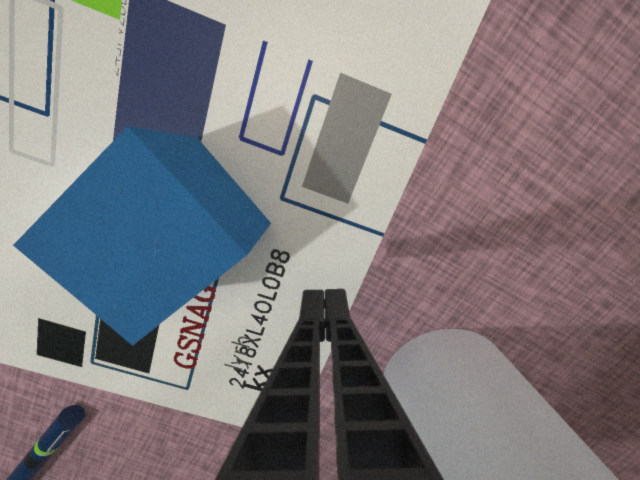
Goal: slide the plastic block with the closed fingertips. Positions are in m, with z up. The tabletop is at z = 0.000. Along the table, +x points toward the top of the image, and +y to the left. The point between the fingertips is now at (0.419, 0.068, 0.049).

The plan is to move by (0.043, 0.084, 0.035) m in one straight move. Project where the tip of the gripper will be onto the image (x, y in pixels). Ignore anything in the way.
(38, 229)

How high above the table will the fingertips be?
0.084 m

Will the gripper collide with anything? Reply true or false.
false

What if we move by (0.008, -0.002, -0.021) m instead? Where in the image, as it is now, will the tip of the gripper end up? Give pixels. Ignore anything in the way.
(328, 264)

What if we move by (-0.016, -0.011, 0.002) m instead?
(346, 330)
